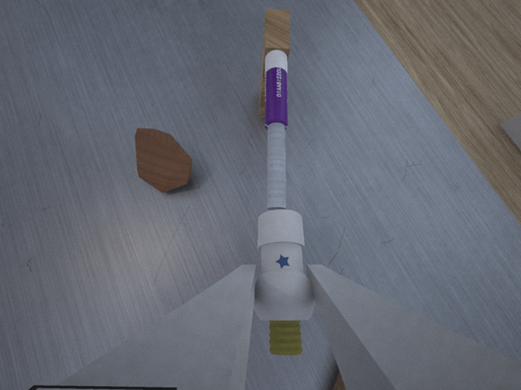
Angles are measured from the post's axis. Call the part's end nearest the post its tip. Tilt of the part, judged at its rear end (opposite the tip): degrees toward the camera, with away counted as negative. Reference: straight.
15°
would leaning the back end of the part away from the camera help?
yes
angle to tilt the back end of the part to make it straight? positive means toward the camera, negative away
-15°
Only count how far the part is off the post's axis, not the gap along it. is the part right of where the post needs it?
yes
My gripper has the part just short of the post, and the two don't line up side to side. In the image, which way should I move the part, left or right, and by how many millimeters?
Left, 1.4 mm
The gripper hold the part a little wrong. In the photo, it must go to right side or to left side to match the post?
Left side
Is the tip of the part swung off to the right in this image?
No.
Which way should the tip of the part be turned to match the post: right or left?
Right
